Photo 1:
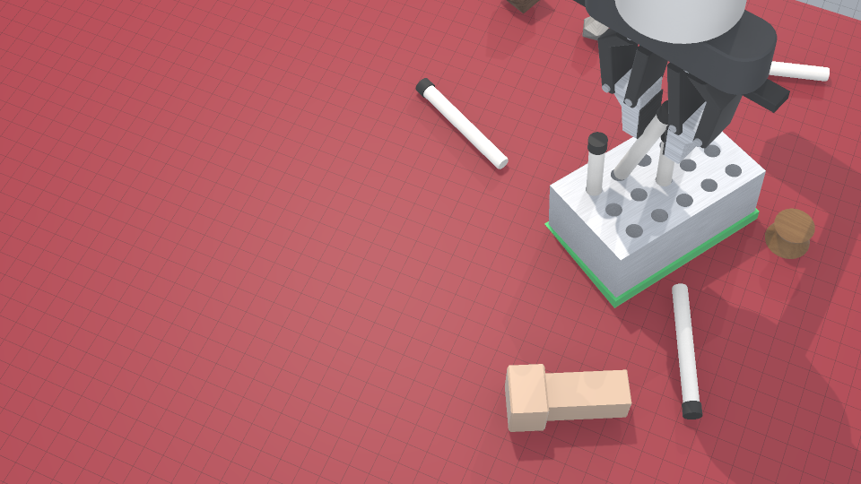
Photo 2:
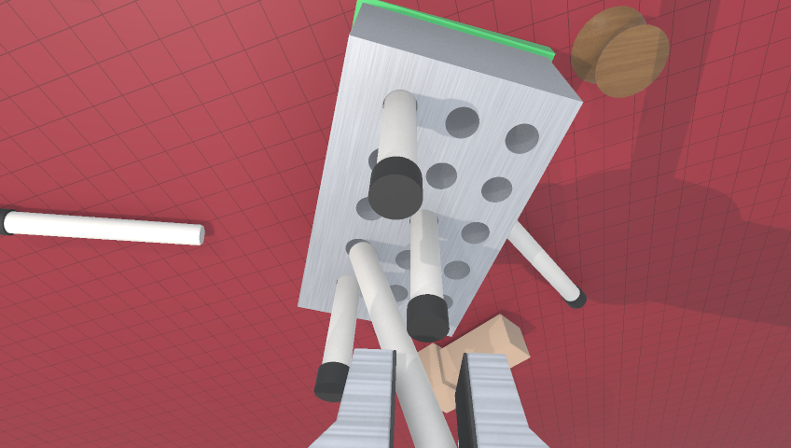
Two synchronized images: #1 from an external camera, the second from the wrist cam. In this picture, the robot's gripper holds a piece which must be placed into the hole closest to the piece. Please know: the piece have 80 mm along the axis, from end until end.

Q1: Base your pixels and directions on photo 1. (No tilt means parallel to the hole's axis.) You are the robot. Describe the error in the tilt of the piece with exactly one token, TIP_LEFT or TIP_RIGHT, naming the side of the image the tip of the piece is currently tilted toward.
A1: TIP_LEFT

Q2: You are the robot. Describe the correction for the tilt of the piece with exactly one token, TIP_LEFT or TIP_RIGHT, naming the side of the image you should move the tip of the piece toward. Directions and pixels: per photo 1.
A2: TIP_RIGHT

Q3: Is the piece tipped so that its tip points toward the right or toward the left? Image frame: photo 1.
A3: Its tip points toward the left.

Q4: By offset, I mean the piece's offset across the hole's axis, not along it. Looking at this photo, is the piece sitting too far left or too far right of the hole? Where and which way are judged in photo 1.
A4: It's sitting too far right.

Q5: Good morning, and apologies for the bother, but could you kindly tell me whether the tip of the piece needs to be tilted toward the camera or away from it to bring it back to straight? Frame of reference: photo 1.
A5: Toward

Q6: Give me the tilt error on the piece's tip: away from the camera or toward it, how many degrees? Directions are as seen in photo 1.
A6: Away from the camera, 11°
